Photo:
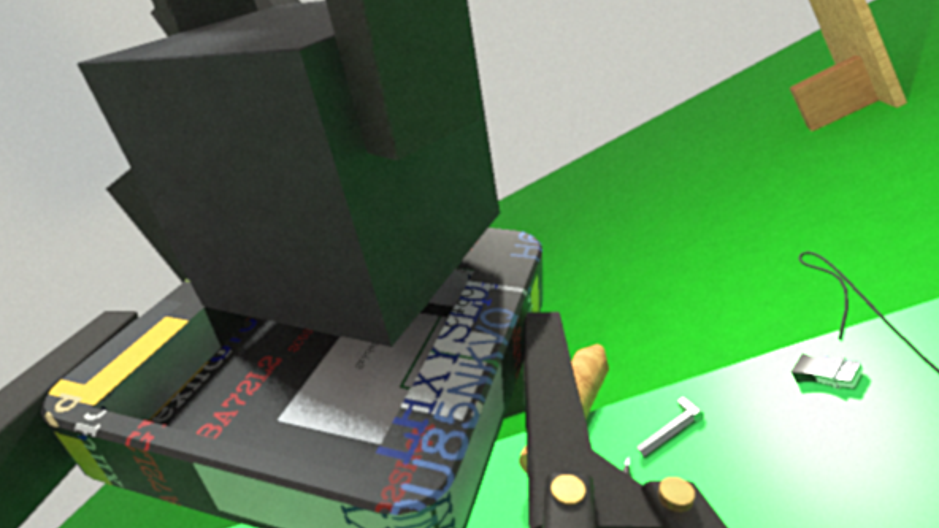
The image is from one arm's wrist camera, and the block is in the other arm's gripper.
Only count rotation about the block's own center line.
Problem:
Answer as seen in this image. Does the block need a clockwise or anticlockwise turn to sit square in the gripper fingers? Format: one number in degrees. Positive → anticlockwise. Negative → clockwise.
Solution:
-18
